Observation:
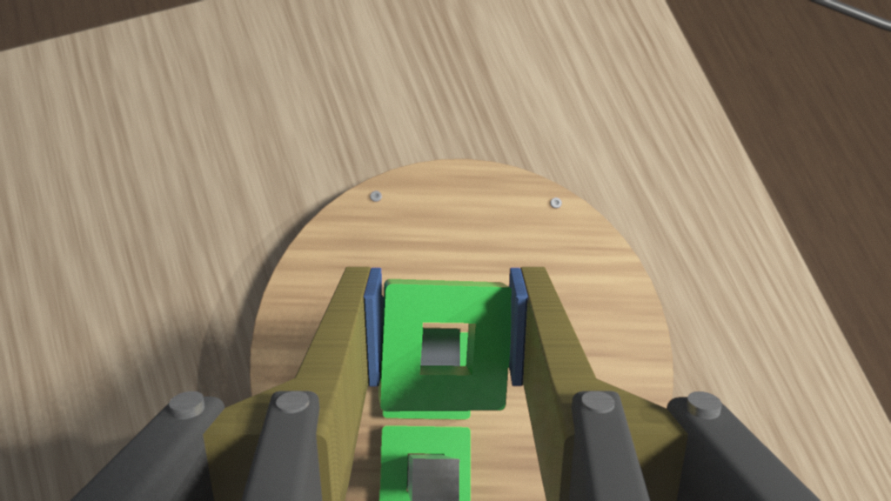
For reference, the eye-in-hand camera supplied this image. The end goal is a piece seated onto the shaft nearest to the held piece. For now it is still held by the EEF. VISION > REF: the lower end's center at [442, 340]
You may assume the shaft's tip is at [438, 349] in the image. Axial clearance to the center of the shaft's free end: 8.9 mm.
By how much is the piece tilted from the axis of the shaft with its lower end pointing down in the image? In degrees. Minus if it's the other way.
-23

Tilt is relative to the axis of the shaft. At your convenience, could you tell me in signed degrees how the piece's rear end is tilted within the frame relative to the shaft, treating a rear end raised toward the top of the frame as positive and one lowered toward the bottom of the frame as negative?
-23°

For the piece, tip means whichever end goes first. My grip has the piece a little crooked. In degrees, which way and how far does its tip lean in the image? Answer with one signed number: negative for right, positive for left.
6°

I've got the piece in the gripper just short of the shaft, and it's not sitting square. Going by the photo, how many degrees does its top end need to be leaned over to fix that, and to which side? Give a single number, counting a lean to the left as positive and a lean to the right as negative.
6°

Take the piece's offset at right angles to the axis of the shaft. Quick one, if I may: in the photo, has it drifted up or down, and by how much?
Up, 0.8 mm

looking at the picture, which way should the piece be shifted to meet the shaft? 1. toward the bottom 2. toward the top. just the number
1
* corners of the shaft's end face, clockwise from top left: [416, 327], [460, 328], [460, 372], [415, 371]
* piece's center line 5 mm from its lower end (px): [446, 346]
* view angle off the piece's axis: 18°
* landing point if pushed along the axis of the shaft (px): [439, 346]
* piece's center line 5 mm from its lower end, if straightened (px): [443, 337]
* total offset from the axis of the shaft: 0.9 mm
